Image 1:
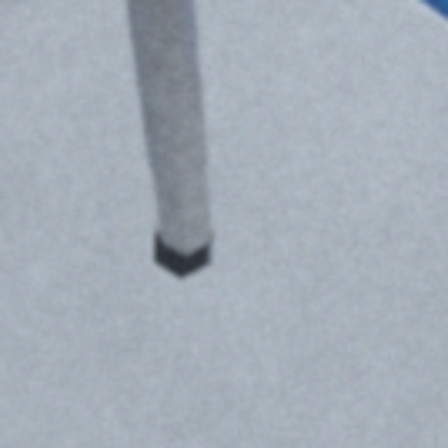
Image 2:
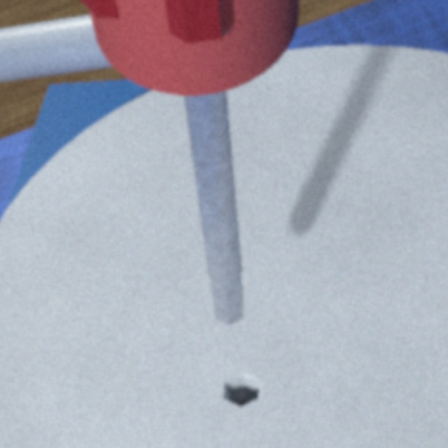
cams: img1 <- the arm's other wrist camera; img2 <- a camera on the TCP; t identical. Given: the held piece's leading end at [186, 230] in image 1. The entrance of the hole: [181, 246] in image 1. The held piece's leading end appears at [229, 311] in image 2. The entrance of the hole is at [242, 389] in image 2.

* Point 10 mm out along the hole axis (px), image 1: [187, 227]
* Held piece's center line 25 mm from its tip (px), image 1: [163, 27]
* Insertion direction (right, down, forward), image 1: [-0.03, 0.37, 0.93]
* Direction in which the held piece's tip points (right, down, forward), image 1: [0.06, 0.63, 0.77]
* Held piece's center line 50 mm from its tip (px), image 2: [197, 24]
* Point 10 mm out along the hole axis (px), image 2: [230, 329]
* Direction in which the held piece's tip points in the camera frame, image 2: [0.06, 0.63, 0.77]
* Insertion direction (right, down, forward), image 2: [0.14, 0.83, 0.54]
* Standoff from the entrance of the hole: 12.4 mm
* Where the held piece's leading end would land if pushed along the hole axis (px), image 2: [244, 386]
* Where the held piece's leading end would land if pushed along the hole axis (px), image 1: [178, 253]

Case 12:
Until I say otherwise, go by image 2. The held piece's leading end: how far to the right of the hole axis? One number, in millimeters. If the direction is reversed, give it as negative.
+0.3

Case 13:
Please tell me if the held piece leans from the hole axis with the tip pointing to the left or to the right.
Left

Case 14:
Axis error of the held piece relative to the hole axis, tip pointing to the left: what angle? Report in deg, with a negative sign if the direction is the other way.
+2

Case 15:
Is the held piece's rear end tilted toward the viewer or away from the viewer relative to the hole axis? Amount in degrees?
Toward, 18°

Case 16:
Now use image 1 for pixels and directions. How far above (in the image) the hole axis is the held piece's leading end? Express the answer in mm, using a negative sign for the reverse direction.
-0.4
